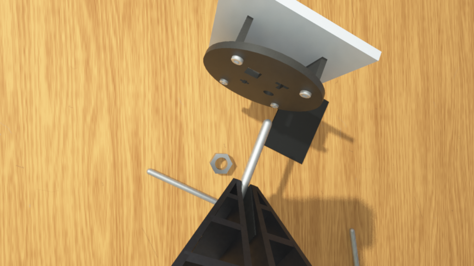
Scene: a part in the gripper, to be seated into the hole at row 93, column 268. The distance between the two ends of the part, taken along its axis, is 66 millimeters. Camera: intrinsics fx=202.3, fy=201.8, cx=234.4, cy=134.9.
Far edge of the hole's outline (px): (267, 94)
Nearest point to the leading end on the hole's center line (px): (258, 119)
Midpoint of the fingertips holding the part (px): (240, 190)
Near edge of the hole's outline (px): (269, 91)
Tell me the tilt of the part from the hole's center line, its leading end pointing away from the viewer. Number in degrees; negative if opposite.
0
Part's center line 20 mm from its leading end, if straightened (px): (255, 154)
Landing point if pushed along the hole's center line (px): (279, 91)
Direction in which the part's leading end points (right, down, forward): [0.37, -0.93, 0.09]
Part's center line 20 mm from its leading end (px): (255, 154)
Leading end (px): (268, 119)
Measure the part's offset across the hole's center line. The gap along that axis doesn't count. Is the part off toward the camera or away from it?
toward
